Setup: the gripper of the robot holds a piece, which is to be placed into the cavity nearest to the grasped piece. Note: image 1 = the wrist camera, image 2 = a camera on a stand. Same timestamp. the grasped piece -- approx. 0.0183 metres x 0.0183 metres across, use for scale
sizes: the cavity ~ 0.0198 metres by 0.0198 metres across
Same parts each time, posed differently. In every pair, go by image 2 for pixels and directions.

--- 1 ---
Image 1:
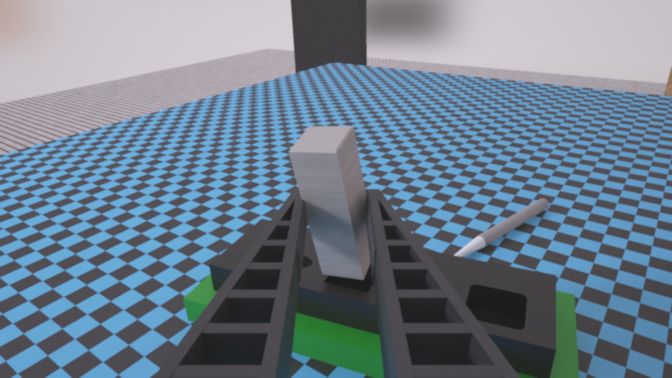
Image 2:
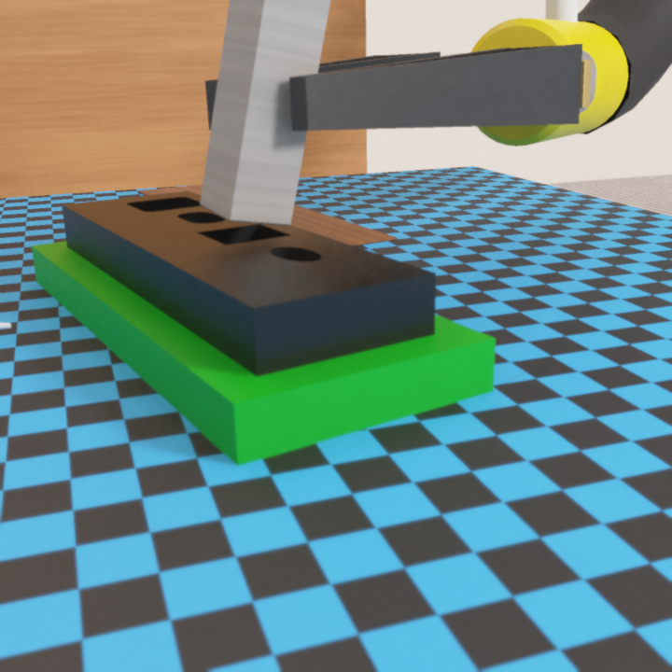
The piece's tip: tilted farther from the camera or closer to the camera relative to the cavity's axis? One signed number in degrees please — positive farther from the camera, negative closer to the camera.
-1
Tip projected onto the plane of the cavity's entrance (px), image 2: x=245, y=235
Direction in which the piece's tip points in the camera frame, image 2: [-0.19, 0.94, 0.29]

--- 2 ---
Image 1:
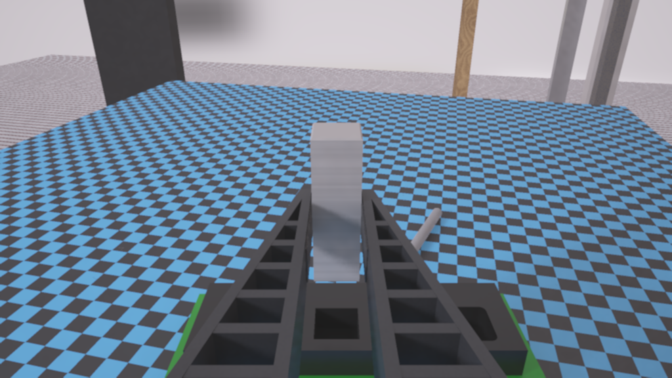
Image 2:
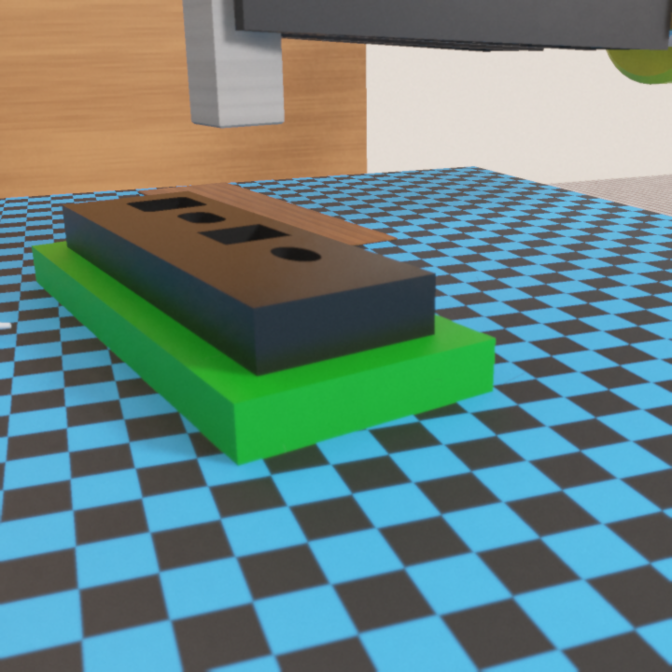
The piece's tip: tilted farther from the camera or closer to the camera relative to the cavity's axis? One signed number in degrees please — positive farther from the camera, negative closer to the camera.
0
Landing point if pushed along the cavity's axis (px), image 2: x=243, y=233
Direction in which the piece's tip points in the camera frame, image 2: [0.02, 0.94, 0.33]

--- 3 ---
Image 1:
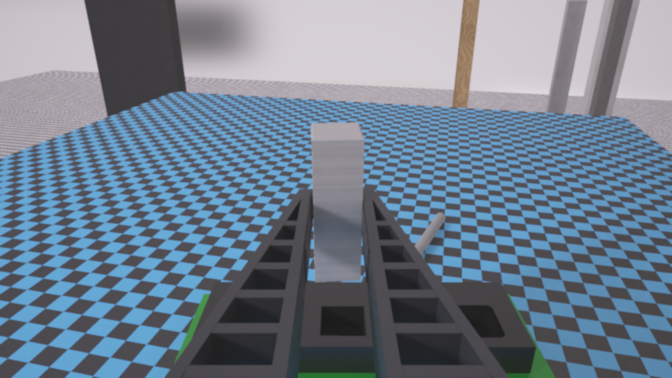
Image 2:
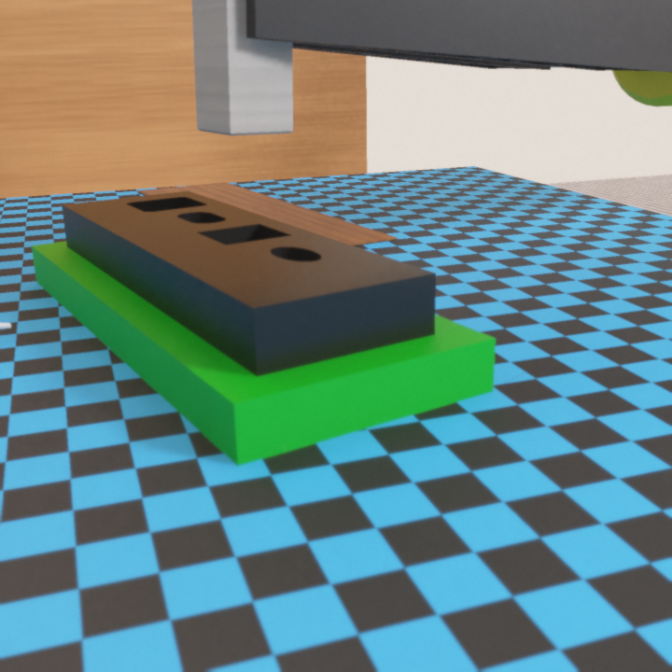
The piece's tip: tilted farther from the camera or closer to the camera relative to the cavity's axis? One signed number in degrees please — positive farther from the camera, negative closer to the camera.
-1
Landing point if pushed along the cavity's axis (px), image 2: x=250, y=235
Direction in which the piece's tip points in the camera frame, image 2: [-0.01, 0.95, 0.31]

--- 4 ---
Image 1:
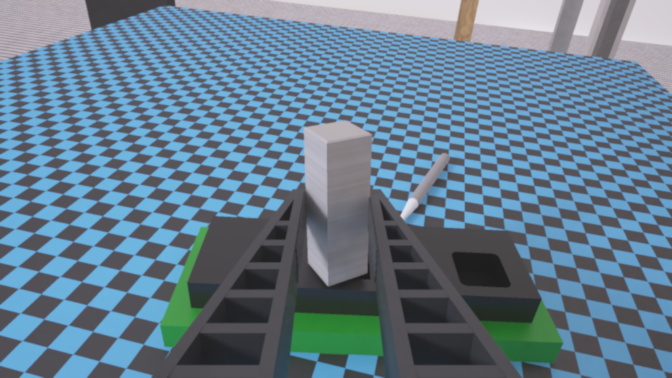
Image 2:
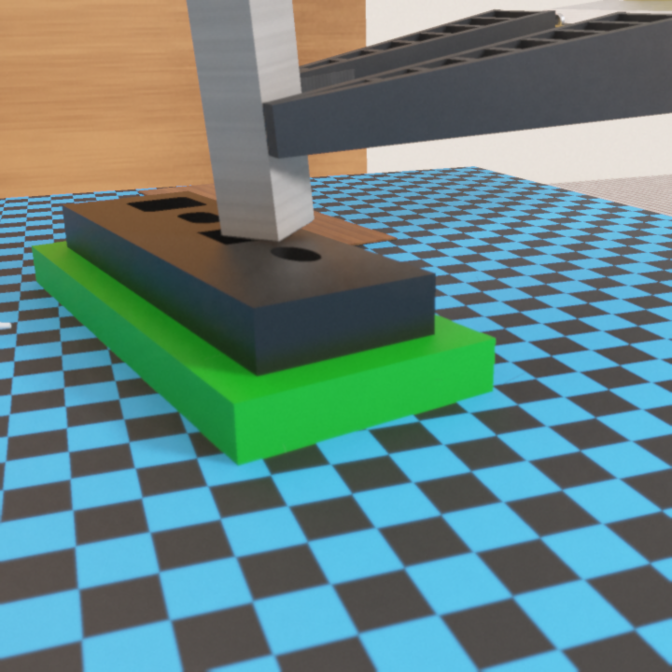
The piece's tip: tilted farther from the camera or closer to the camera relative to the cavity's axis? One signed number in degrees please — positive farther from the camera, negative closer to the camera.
6
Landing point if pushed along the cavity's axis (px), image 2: x=269, y=233
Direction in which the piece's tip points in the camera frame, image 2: [0.09, 0.90, 0.43]

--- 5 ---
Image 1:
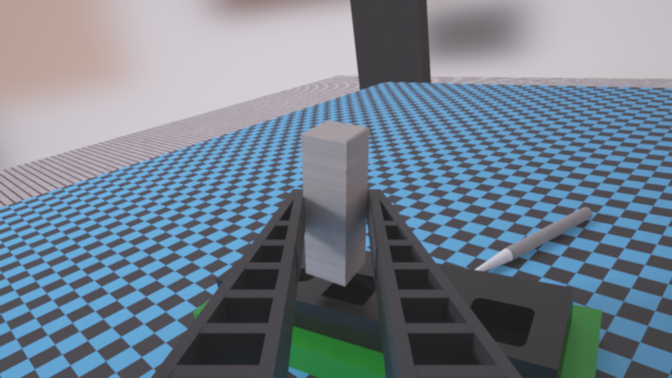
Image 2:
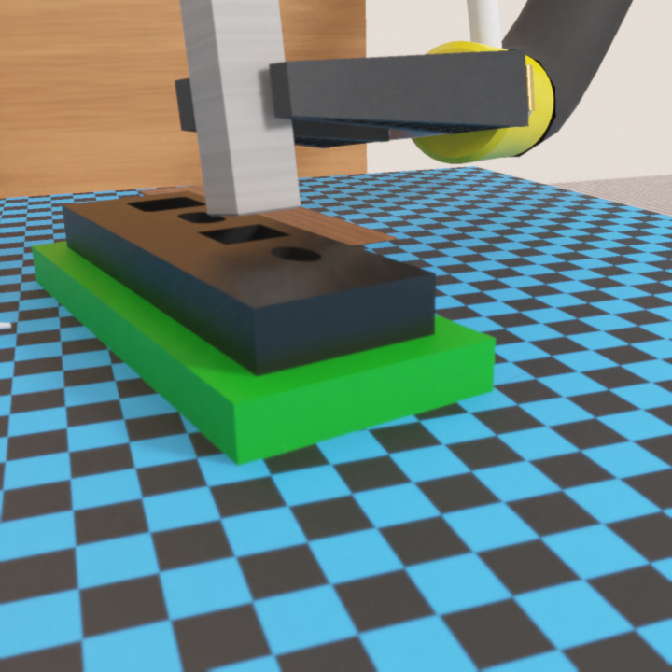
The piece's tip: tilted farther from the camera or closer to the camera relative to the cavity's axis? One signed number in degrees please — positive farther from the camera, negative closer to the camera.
-7
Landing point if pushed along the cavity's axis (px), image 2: x=255, y=238
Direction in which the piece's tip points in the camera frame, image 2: [0.10, 0.97, 0.21]
